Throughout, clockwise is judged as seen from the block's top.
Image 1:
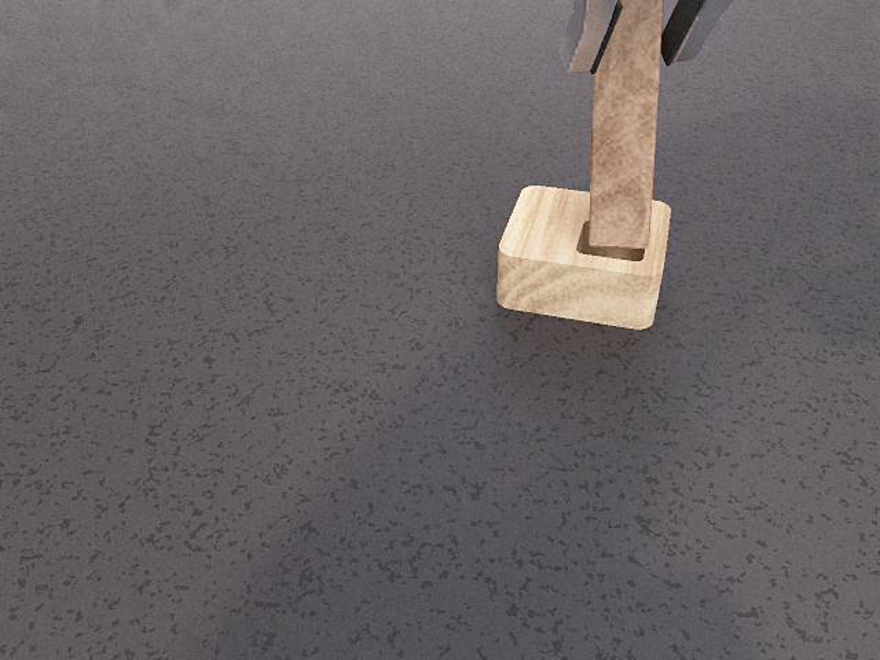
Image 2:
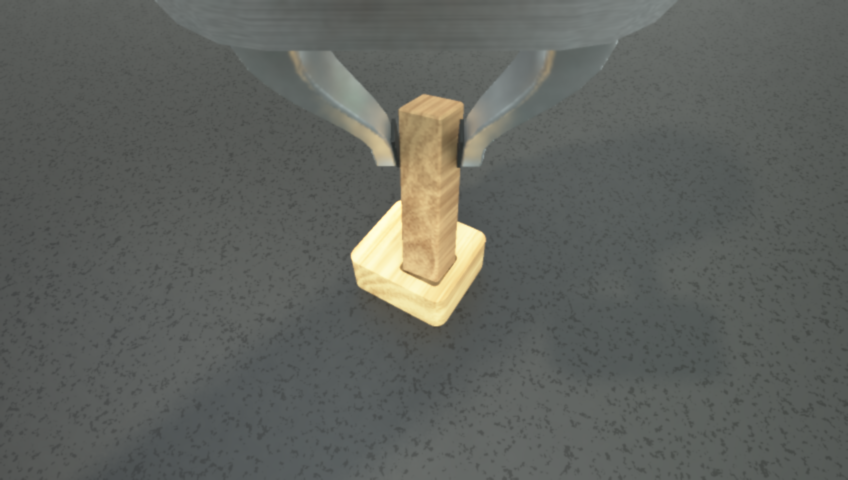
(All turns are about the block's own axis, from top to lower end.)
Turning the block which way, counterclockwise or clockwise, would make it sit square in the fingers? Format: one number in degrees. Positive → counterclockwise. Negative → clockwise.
+29

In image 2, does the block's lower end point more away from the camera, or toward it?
Away
